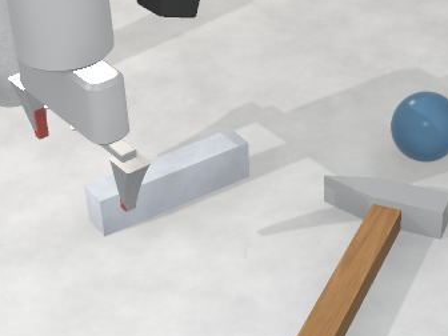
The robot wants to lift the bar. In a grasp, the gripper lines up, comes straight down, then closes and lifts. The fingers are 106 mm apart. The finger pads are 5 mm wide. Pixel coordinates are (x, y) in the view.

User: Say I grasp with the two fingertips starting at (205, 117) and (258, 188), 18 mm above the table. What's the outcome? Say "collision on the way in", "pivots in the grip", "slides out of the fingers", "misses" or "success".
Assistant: success
